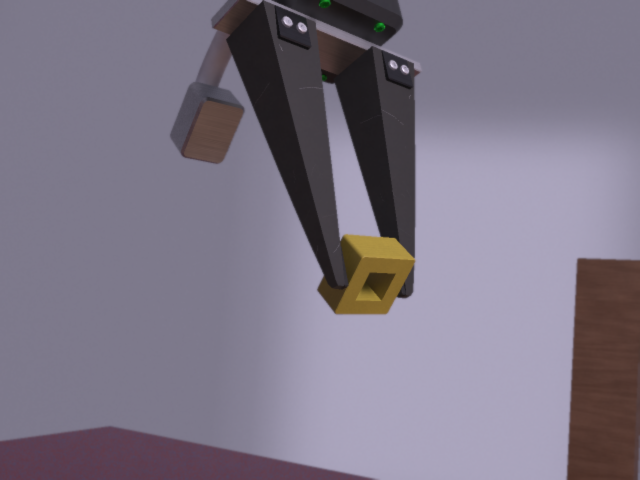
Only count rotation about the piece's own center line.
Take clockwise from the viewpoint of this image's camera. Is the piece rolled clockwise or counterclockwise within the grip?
Counterclockwise

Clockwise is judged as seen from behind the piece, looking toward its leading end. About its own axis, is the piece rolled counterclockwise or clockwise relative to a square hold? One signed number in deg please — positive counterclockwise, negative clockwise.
-5
